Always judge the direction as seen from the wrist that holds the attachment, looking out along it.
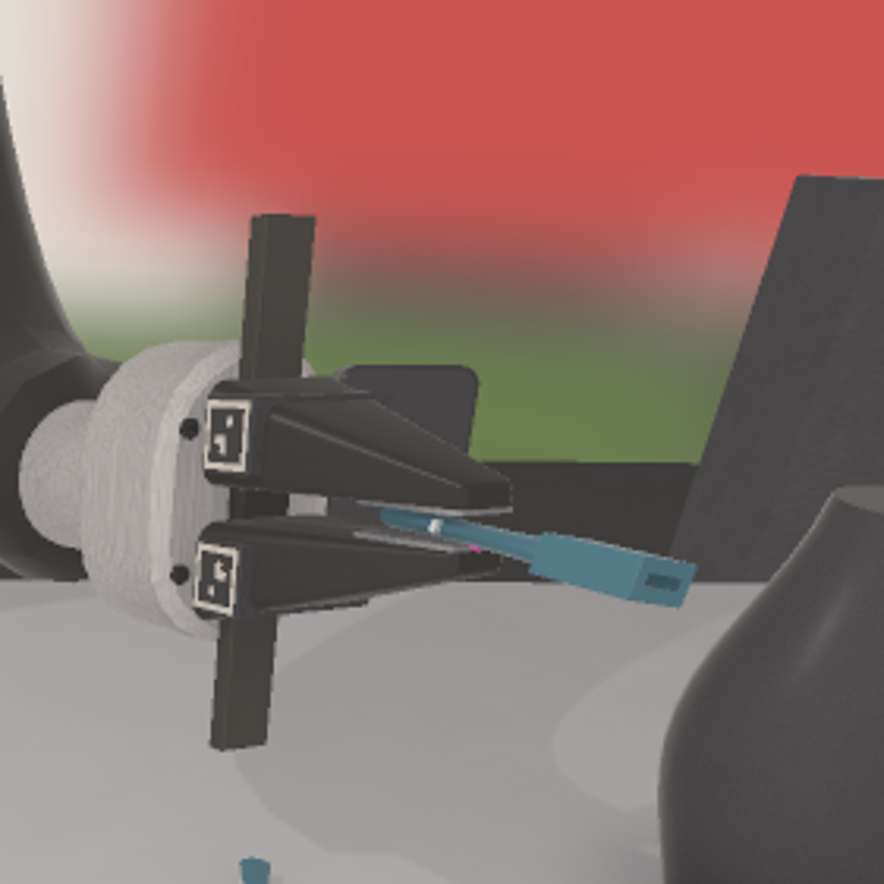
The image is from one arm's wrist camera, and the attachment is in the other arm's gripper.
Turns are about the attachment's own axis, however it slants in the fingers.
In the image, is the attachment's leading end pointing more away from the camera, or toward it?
Toward

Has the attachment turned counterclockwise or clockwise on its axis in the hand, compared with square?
Counterclockwise
